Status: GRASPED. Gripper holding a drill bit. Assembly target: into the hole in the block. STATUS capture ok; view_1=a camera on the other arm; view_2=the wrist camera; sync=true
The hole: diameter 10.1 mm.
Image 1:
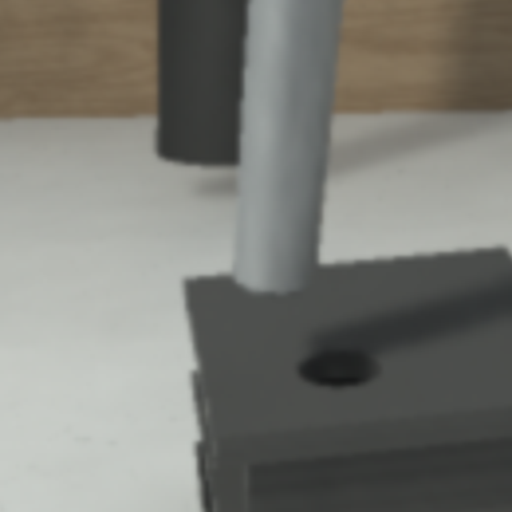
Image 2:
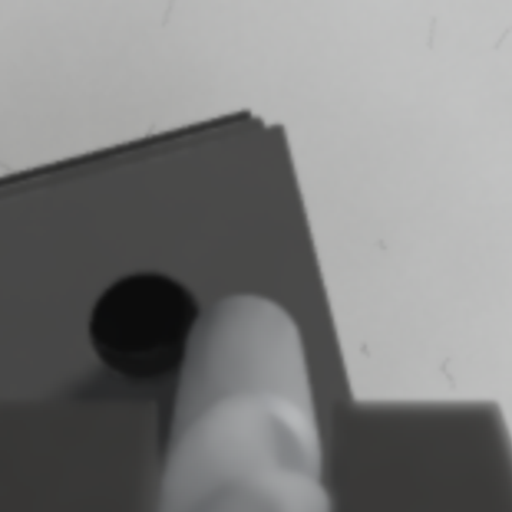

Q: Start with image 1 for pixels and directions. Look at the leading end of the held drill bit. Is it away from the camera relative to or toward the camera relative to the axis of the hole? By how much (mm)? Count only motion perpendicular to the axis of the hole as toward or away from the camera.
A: Away, 1.3 mm
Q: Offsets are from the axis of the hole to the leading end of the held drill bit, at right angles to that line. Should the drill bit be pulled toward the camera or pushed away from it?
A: pulled
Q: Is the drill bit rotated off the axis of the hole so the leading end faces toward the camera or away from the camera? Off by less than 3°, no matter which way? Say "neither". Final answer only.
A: neither
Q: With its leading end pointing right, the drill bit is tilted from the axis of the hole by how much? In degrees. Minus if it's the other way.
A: -7
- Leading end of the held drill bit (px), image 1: x=273, y=283
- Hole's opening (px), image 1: x=340, y=366
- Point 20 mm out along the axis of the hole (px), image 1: x=336, y=205
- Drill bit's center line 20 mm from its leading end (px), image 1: x=287, y=111
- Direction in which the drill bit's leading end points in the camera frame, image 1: [-0.06, 0.83, 0.55]
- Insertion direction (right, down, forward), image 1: [0.06, 0.84, 0.54]
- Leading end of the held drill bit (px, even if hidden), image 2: x=243, y=350
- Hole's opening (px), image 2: x=145, y=329
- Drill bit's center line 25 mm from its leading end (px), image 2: x=243, y=403
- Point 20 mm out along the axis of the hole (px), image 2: x=164, y=366
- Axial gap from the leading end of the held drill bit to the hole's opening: 10.6 mm
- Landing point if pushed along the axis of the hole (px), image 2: x=229, y=332
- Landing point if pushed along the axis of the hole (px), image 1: x=277, y=364
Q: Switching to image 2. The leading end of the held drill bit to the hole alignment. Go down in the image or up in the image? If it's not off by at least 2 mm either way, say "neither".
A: neither
